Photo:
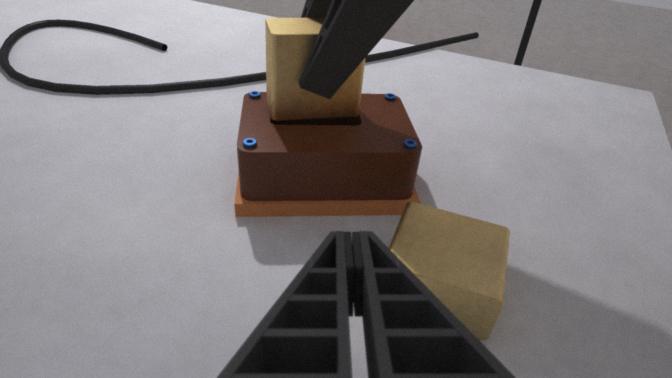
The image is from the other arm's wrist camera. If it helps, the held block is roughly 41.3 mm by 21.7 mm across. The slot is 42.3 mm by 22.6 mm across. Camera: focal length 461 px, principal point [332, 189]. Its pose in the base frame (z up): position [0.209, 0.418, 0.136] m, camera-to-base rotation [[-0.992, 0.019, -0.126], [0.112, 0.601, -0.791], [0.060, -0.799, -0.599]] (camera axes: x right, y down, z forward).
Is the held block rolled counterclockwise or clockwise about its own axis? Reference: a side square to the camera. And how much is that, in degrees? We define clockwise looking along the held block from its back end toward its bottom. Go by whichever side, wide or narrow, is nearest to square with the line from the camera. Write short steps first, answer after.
Across its bottom, its midline runs from [268, 109] to [354, 105]
Square to the camera, that would run from [268, 105] to [355, 110]
So it's rolled about 13° counterclockwise
So: counterclockwise, 13°
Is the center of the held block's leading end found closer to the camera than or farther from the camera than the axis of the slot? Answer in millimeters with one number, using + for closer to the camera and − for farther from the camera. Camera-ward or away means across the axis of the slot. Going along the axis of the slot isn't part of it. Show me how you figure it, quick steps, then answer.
Bottom at [312, 107], slot at [315, 113]
Gap along the axis ≈ 1.5 mm
Pushed straight in, it lands at [312, 110]
Its miss has a component of 2.6 px farther from the camera
Scale that way ≈ 0.98 px/mm
Offset = 2.6 / 0.98 = 2.7 mm
So: -2.7
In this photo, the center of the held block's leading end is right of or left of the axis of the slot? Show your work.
Bottom at [312, 107], slot at [315, 113]
Gap along the axis ≈ 1.5 mm
Pushed straight in, it lands at [312, 110]
Its miss has a component of 3.2 px left
Scale that way ≈ 2.1 px/mm
Offset = 3.2 / 2.1 = 1.5 mm
So: left
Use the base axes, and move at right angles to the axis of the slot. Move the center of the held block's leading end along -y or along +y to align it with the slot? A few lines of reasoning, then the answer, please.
Move right ≈ 1.5 mm, along [-1.00, 0.10, 0.00]
Move farther from the camera ≈ -2.7 mm, along [-0.10, -1.00, 0.00]
y: 1.5 × 0.1 + -2.7 × -1.0 = 2.8 mm
So: +y
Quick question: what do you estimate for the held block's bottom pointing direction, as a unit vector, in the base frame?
[0.01, 0.00, -1.00]
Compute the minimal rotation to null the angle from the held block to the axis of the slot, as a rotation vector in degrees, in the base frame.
[0, 0, 0]
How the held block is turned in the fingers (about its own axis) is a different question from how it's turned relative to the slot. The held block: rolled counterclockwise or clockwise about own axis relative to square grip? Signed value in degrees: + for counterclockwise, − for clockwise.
0
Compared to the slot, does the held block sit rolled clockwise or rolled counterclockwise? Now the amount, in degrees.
counterclockwise, 9°
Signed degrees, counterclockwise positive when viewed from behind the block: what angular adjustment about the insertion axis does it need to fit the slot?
-9
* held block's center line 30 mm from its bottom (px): [315, 45]
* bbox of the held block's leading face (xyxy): [266, 96, 360, 121]
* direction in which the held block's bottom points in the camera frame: [-0.07, 0.80, 0.60]
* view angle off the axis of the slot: 62°
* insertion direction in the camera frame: [-0.06, 0.80, 0.60]
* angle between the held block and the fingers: 24°
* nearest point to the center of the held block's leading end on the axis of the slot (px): [315, 110]
